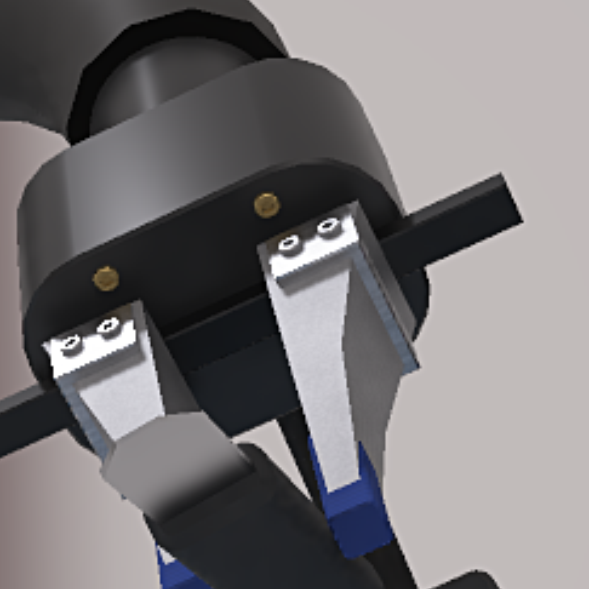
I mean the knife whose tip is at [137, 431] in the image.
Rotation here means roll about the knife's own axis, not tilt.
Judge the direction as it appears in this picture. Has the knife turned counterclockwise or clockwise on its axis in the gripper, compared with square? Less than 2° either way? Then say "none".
counterclockwise
